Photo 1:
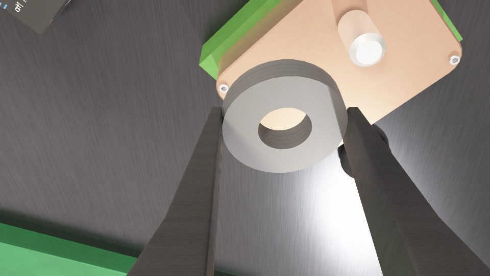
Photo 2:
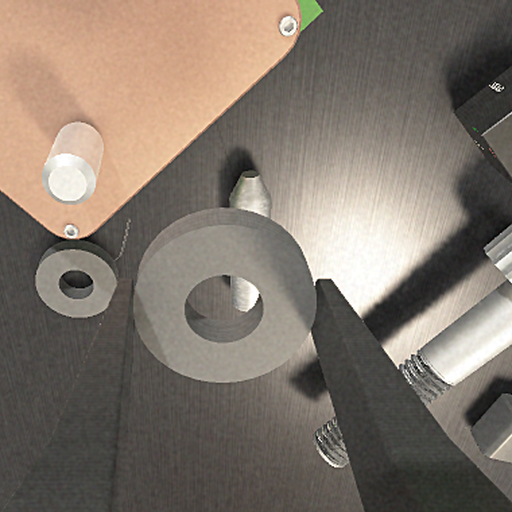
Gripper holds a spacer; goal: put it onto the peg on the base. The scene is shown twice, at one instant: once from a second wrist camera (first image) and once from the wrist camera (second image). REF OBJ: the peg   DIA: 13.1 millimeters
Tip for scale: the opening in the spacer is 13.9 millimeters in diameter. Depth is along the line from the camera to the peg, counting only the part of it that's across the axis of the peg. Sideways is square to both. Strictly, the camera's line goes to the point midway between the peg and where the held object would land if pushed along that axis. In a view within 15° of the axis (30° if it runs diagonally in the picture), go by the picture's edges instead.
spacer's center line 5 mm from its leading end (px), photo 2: (223, 302)
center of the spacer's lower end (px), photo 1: (281, 110)
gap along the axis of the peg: 41.6 mm
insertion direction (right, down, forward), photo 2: [0.00, -0.60, 0.80]
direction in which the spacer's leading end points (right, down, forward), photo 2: [0.05, -0.53, 0.84]
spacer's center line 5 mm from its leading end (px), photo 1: (283, 122)
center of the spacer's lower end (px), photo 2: (222, 288)
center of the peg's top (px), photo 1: (369, 52)
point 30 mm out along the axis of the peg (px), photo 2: (47, 245)
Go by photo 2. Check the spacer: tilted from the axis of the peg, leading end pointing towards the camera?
no
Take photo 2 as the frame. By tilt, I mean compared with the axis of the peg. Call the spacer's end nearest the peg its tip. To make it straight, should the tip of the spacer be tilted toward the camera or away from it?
The tip should be tilted 4° toward the camera.
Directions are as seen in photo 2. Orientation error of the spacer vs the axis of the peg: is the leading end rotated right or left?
right
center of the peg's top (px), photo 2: (67, 183)
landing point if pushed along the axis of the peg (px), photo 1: (273, 45)
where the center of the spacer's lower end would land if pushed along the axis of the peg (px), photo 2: (209, 193)
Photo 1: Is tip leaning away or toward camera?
toward
